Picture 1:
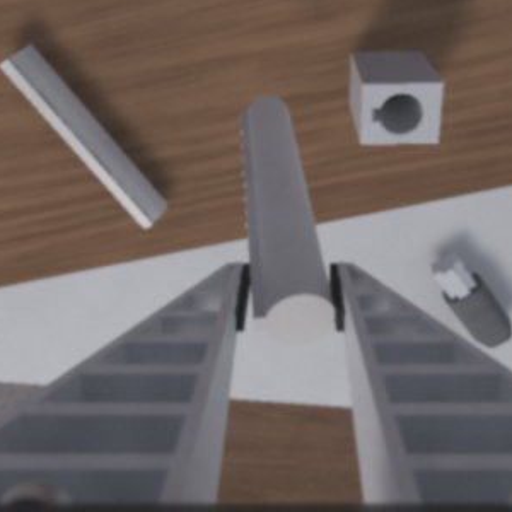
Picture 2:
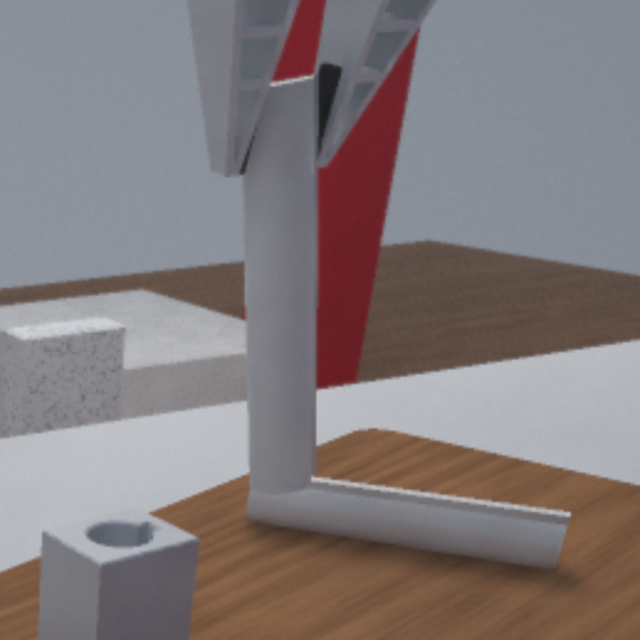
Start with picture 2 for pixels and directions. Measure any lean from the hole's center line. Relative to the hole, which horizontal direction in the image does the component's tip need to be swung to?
Left

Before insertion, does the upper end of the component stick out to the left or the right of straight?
left

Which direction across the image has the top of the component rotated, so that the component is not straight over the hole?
Left

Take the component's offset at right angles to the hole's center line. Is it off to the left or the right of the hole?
right

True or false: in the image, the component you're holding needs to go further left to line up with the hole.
True

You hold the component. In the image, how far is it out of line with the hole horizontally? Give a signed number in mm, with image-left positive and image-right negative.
-32 mm

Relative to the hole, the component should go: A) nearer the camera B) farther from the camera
A
